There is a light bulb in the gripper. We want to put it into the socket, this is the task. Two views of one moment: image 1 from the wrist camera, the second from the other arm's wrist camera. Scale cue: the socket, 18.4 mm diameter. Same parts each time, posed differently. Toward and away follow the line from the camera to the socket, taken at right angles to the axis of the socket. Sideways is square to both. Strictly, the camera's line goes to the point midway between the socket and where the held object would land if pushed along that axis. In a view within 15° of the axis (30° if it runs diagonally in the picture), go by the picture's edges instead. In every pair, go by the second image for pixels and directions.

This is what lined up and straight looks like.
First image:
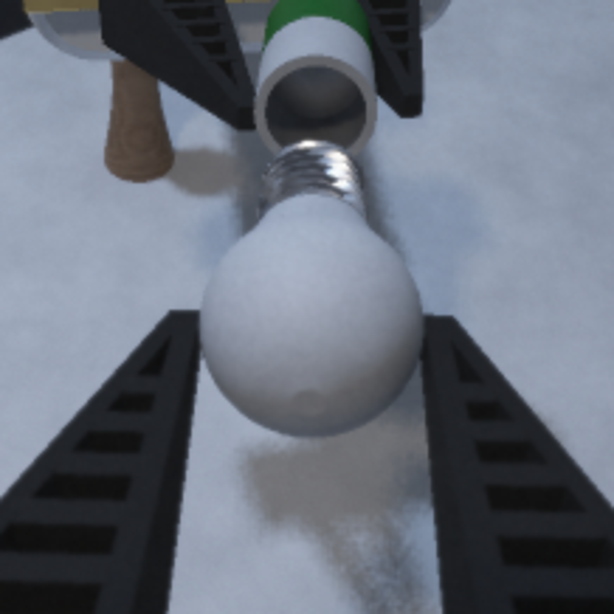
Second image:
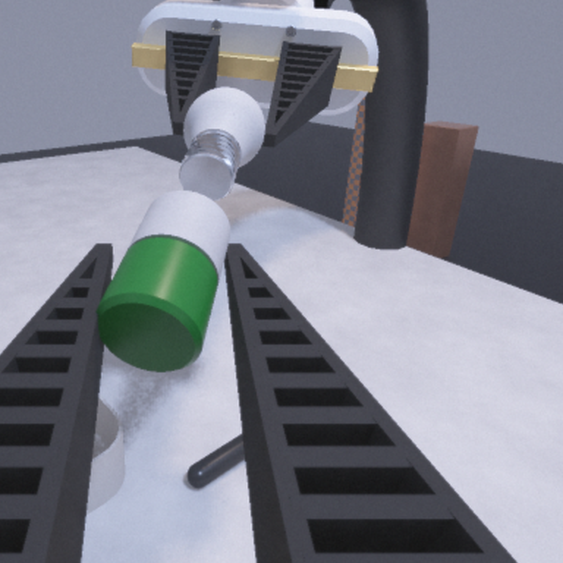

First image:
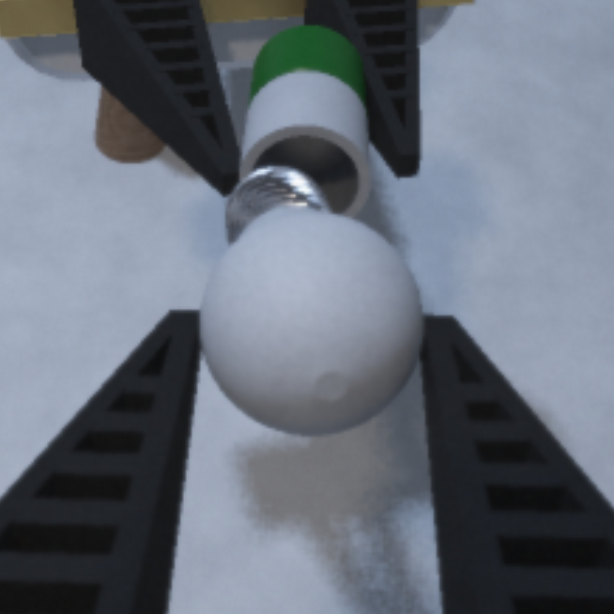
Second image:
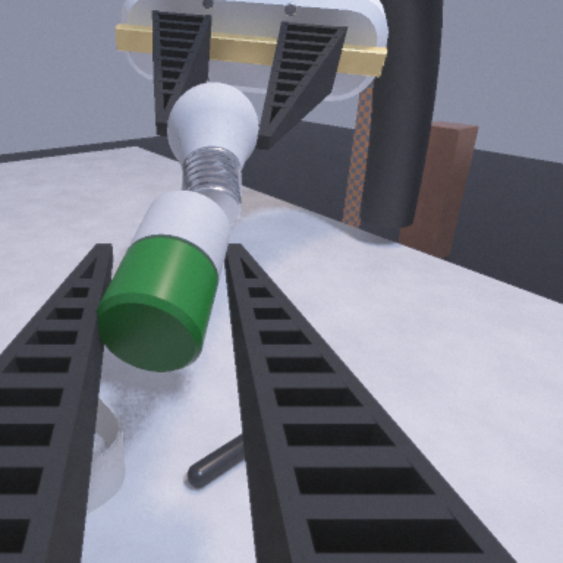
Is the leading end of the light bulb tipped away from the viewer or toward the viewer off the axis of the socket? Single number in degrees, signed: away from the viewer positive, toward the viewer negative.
10

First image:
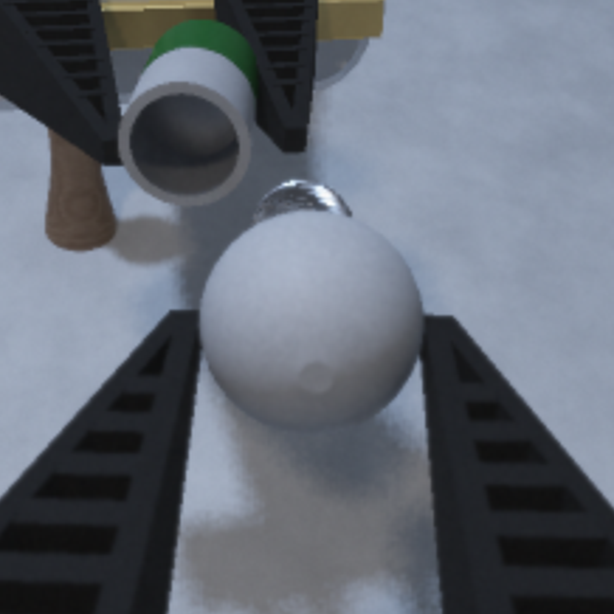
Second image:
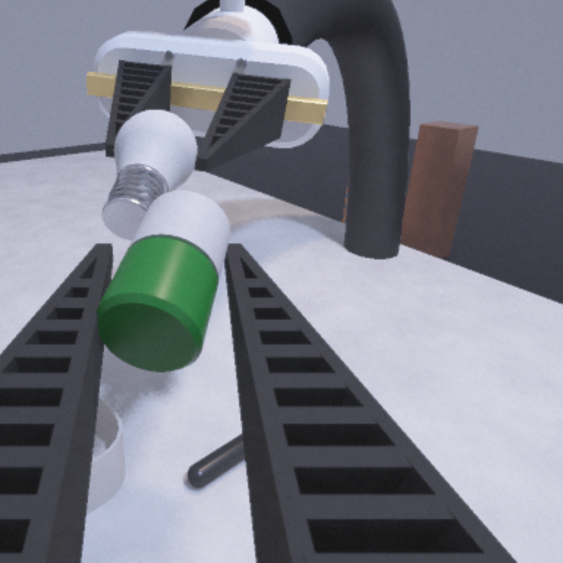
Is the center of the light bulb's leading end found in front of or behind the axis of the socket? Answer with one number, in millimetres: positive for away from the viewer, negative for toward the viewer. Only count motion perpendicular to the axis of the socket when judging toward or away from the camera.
15
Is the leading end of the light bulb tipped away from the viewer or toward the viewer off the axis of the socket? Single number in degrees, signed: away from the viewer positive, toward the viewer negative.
7

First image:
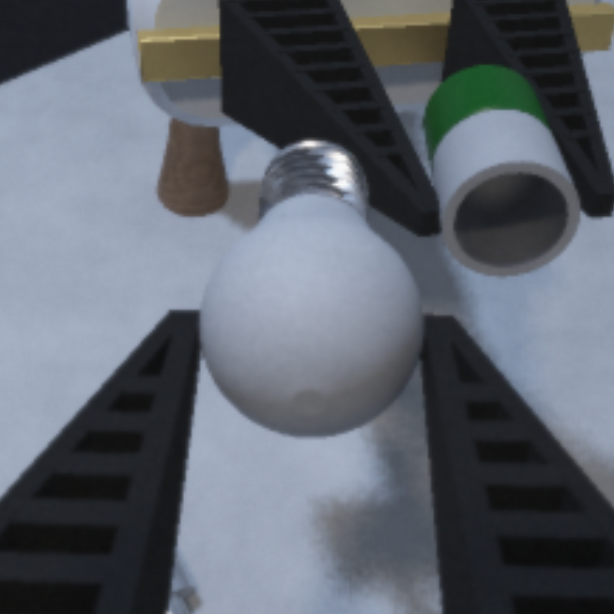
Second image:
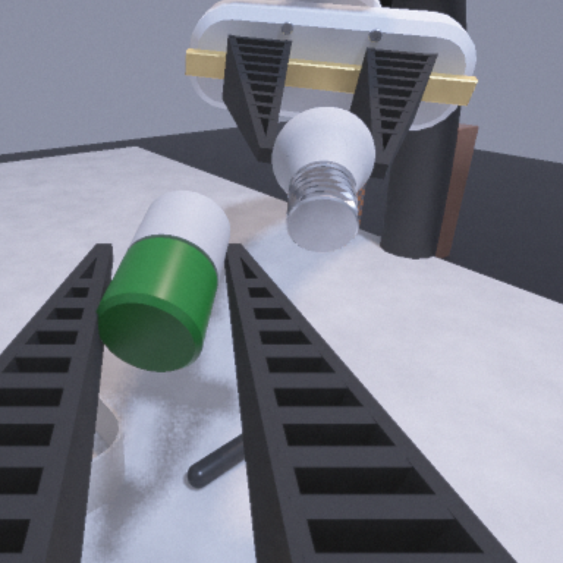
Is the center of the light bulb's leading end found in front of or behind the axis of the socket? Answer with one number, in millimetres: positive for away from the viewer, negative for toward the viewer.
-7
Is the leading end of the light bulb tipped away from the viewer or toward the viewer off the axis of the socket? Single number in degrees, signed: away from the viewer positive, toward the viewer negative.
0

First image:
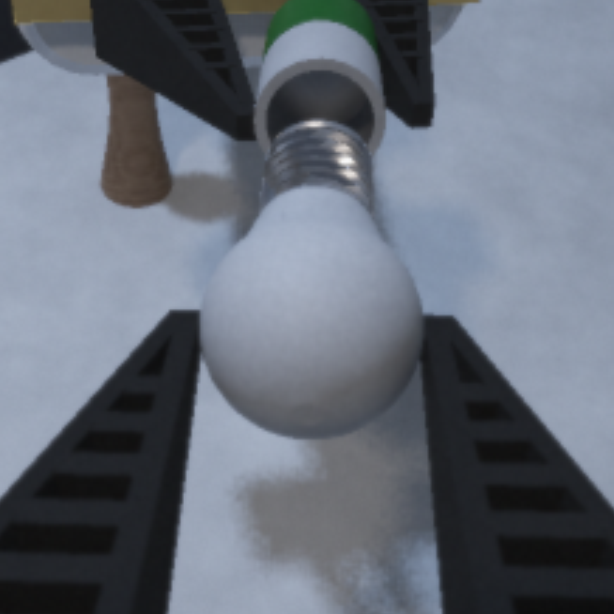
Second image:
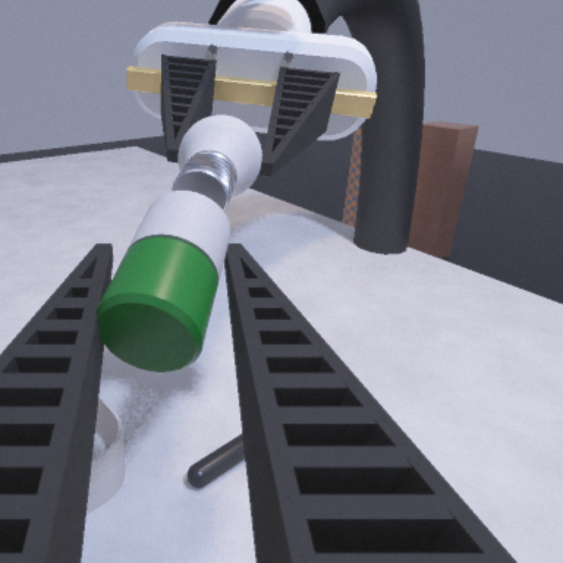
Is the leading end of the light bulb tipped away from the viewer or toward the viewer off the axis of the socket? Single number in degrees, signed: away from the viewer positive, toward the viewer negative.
-9
